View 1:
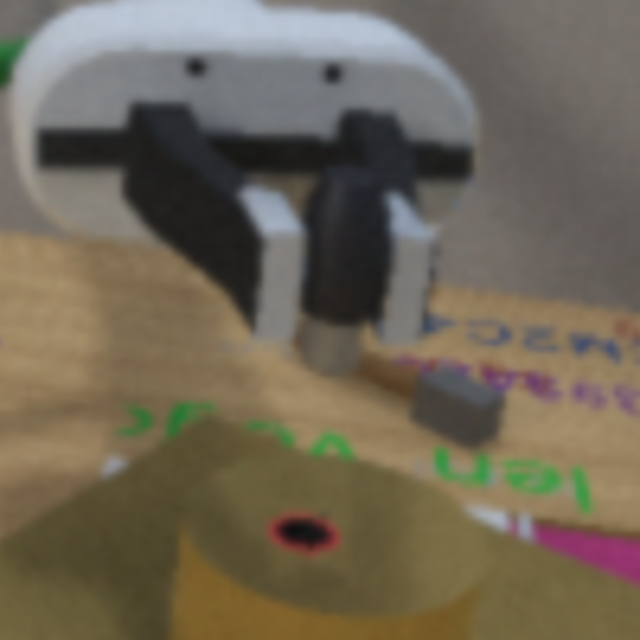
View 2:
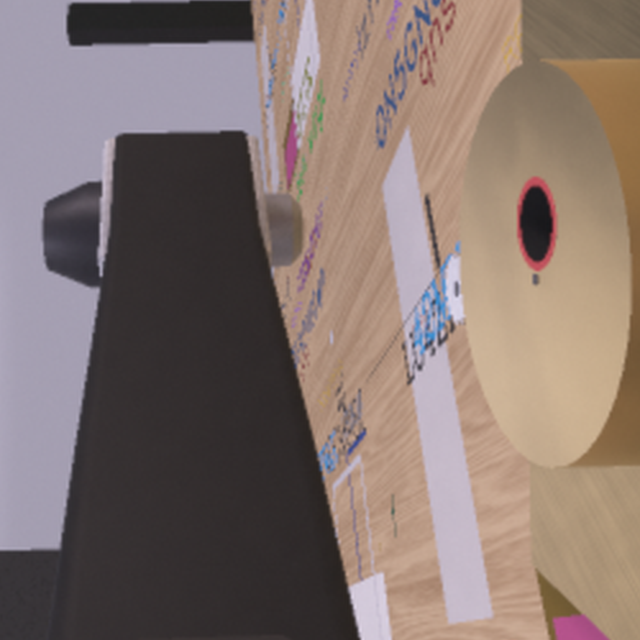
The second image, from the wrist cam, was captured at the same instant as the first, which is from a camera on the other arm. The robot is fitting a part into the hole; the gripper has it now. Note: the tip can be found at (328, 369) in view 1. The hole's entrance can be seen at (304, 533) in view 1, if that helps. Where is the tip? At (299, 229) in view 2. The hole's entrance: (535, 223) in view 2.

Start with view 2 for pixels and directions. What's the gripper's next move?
It's lined up and straight, so push it straight in.
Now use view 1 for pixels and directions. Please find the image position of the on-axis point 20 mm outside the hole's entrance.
(315, 452)
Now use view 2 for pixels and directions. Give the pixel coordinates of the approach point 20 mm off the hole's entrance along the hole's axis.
(416, 226)
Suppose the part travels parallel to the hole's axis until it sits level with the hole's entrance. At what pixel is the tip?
(535, 223)
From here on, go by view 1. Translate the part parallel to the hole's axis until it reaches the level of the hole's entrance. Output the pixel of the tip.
(305, 533)
